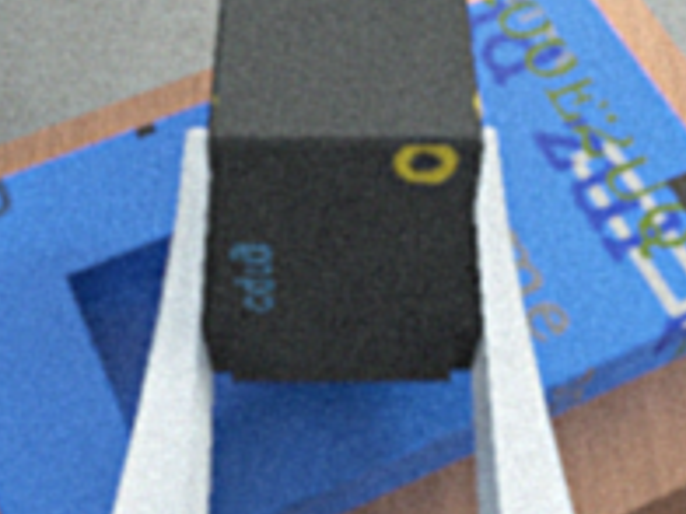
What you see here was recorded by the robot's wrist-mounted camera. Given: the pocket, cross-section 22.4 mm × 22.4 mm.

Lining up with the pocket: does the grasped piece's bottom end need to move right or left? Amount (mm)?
left, 15.4 mm
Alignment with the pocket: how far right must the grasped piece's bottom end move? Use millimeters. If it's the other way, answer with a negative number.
-15.4
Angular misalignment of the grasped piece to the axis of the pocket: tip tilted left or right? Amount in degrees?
left, 2.5°
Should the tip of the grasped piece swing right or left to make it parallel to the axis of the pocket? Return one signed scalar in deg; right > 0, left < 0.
2.5
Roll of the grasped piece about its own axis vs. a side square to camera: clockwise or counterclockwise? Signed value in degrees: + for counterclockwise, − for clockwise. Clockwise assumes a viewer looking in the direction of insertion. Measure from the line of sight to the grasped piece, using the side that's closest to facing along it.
1.0
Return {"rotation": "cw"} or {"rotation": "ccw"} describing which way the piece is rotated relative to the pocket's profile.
{"rotation": "cw"}
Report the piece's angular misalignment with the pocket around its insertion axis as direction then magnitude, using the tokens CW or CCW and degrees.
CW 24.9
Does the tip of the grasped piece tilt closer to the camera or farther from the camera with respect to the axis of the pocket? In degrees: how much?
closer, 11.7°
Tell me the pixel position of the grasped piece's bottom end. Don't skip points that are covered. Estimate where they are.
(340, 300)
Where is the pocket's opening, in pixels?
(197, 319)
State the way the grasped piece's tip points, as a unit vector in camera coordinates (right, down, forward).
[-0.02, 0.63, 0.78]
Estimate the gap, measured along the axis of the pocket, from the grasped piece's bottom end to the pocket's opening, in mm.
3.4 mm
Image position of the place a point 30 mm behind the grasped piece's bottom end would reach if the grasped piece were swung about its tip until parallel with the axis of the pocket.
(339, 138)
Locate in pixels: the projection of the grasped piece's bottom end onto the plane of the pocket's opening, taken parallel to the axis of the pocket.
(341, 314)
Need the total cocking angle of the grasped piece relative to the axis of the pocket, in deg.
12.0°
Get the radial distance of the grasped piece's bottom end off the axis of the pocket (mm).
15.5 mm
